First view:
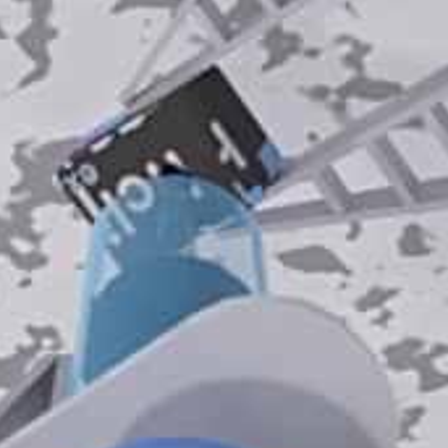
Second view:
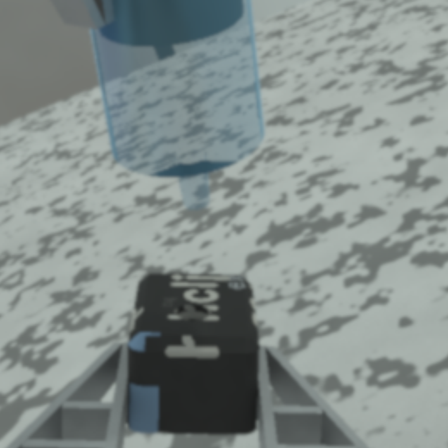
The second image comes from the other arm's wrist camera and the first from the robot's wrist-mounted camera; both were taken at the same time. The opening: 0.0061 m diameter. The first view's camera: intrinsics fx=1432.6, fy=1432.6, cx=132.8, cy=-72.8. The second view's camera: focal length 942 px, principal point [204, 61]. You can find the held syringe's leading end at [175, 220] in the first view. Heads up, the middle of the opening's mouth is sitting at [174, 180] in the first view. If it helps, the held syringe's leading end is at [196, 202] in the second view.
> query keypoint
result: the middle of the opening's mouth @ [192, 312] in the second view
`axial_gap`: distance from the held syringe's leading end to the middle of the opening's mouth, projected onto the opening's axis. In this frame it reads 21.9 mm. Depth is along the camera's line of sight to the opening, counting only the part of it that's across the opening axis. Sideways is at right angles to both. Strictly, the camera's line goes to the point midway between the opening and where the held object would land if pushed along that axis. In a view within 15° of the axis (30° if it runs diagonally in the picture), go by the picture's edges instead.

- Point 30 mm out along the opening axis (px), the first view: [115, 274]
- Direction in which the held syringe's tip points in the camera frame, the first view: [0.03, -0.24, 0.97]
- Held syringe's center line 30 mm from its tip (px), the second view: [172, 24]
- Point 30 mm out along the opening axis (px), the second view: [196, 139]
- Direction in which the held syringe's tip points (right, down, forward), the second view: [0.12, 0.91, 0.39]
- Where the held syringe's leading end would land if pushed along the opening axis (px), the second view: [193, 333]
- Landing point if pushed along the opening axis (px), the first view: [213, 156]
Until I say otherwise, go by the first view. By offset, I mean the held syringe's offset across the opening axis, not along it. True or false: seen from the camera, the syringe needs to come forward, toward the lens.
False
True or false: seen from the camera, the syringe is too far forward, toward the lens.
True
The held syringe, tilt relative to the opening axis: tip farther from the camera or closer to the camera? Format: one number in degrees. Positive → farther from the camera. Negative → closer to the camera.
9
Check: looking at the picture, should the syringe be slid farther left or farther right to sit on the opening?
Farther left
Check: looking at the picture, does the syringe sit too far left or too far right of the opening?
Too far right
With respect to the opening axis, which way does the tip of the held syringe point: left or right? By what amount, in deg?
Left, 13°
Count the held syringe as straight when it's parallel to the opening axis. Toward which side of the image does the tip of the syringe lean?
Left
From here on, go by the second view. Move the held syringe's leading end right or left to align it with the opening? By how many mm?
Left, 0.2 mm
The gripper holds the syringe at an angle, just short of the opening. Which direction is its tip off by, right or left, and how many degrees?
Right, 8 degrees
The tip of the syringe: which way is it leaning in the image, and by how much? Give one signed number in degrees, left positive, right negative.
-8°
